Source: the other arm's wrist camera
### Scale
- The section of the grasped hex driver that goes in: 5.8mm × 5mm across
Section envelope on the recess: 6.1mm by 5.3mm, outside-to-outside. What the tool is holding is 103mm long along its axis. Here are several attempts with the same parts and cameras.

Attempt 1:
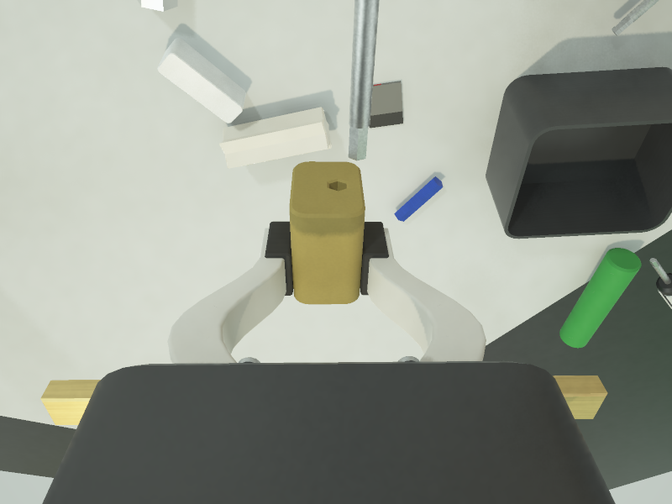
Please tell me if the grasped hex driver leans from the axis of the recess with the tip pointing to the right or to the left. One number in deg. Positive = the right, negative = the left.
-1

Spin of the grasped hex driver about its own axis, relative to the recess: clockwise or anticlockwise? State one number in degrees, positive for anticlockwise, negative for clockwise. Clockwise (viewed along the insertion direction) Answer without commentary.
-7

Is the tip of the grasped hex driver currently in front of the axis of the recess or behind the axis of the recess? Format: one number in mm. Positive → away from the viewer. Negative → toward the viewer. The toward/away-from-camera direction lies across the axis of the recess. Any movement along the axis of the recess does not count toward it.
-2
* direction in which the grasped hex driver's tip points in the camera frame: [-0.03, 0.77, 0.64]

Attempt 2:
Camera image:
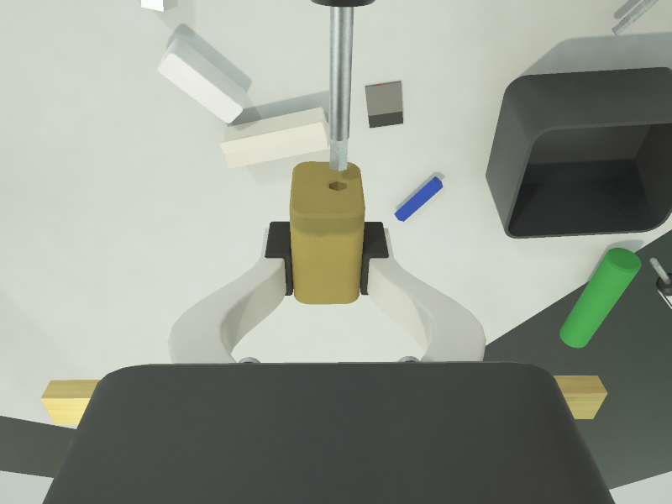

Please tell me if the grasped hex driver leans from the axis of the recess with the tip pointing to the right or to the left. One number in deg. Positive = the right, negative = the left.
0

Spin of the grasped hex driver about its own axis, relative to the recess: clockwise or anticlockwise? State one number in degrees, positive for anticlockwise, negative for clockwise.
0

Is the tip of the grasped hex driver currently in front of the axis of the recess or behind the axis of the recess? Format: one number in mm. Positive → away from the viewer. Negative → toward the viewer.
0
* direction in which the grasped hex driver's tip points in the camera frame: [-0.02, 0.78, 0.62]

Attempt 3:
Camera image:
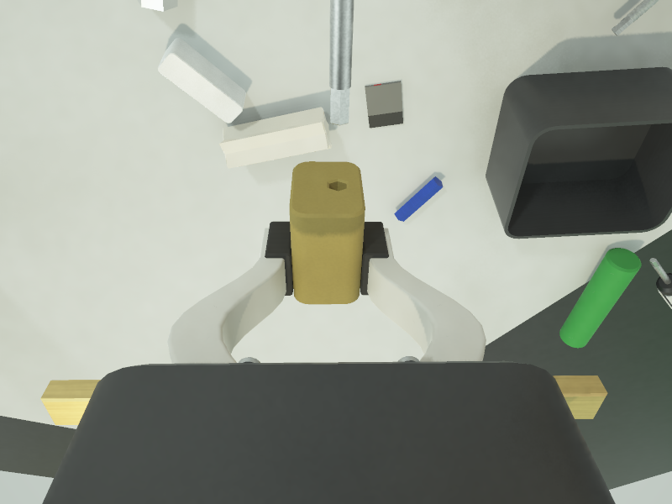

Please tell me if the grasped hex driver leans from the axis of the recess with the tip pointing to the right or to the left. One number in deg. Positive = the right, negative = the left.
0

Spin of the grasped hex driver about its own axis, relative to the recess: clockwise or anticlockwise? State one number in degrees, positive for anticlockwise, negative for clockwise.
0

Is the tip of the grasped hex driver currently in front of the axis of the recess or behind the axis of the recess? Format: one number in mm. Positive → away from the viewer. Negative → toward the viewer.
0
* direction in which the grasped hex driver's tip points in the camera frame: [-0.02, 0.78, 0.62]

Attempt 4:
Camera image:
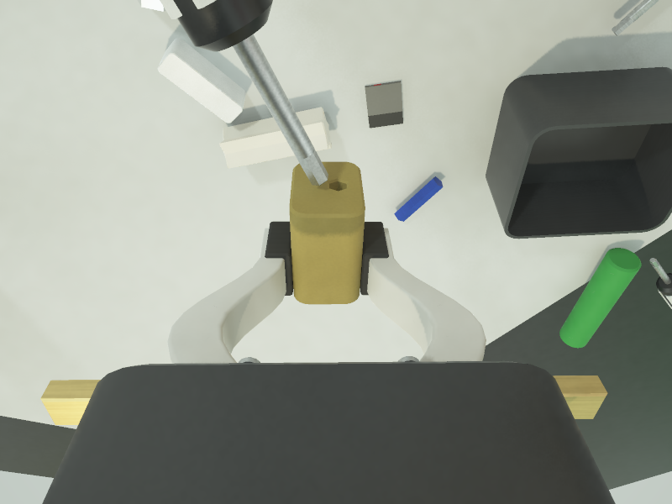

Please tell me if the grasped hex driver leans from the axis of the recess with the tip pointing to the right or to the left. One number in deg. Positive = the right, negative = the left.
25

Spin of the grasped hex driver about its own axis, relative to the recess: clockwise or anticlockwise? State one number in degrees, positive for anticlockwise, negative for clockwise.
-5

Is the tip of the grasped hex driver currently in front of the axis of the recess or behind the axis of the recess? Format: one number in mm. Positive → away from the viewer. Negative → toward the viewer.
-3
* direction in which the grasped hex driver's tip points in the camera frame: [0.41, 0.68, 0.61]

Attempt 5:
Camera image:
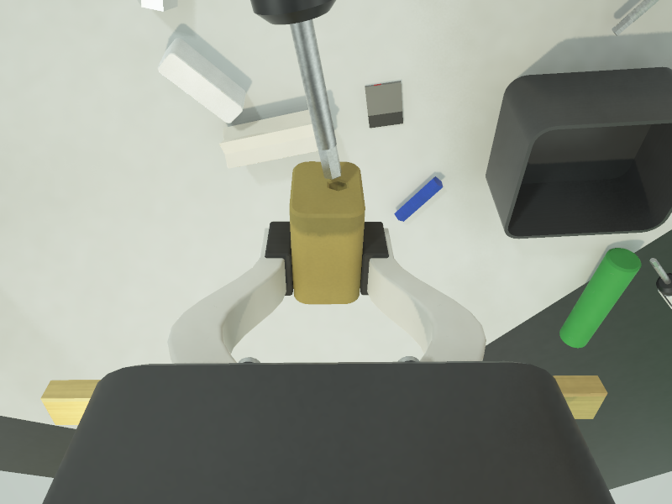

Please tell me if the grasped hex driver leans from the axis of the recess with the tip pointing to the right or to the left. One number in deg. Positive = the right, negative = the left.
11

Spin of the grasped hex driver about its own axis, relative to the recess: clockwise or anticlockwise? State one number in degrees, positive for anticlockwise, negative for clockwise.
-5

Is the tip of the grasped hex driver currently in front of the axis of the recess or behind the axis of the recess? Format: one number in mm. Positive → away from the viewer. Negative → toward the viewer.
0
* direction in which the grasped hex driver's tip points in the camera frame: [0.18, 0.76, 0.62]

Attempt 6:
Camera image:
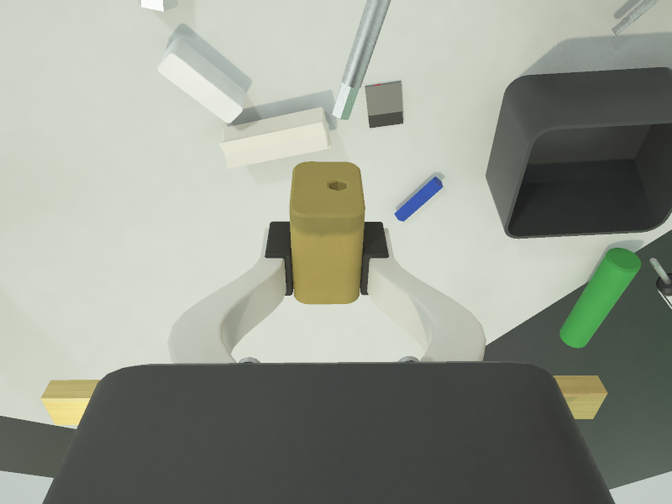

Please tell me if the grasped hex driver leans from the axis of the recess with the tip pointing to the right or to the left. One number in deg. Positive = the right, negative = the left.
-16

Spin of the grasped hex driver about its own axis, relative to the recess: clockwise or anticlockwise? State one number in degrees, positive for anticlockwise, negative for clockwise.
-5

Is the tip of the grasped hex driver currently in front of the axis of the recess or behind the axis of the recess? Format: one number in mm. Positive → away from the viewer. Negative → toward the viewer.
7
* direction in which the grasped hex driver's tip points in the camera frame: [-0.30, 0.74, 0.60]

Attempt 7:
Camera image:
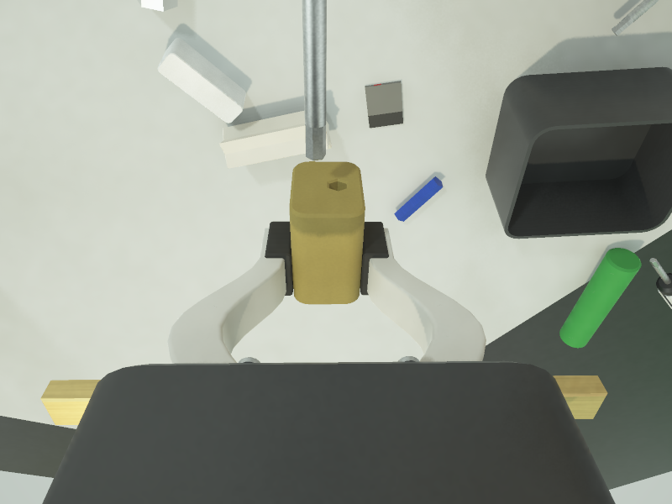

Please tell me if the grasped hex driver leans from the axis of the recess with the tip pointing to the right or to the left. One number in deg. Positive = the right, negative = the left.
0

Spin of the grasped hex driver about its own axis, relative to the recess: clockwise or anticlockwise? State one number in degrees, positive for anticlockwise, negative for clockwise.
-16

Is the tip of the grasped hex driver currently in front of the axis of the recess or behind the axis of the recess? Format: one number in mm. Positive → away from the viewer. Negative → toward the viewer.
-4
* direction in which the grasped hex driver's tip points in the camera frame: [-0.02, 0.78, 0.62]
